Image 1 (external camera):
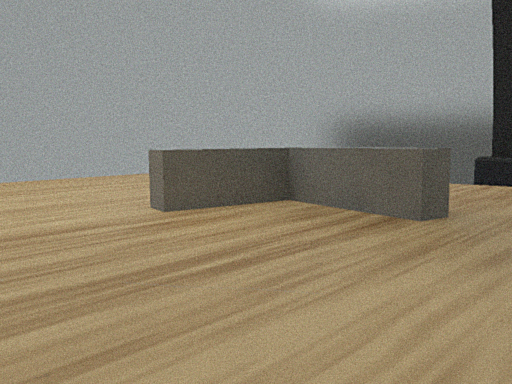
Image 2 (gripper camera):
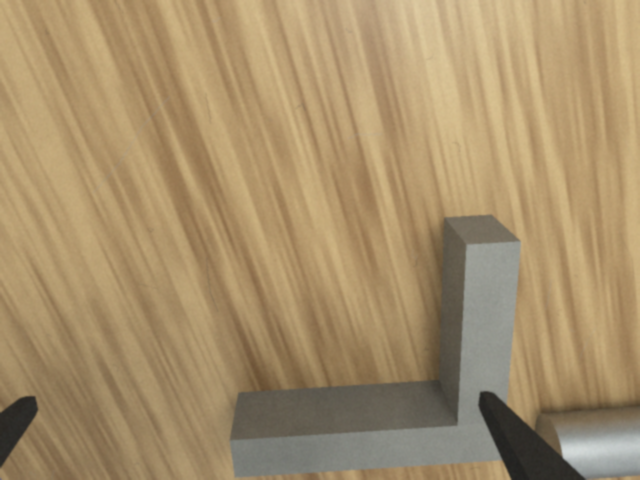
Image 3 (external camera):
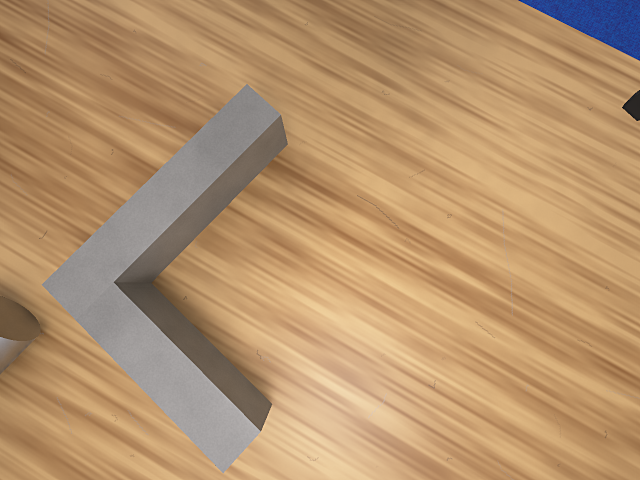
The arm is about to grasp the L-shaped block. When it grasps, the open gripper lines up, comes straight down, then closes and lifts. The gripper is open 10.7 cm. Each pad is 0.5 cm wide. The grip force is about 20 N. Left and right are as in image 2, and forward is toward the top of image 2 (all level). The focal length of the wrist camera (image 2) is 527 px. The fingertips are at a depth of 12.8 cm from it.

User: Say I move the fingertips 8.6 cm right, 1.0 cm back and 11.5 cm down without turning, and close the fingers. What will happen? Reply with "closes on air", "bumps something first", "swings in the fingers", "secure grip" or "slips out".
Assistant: secure grip
